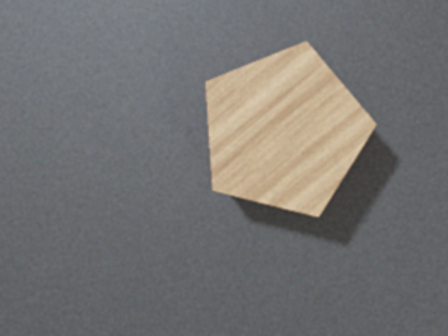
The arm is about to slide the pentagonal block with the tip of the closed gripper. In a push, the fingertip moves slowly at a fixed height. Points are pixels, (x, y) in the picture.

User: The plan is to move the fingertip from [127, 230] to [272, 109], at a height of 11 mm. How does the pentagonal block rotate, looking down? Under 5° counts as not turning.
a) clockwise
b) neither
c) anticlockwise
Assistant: a
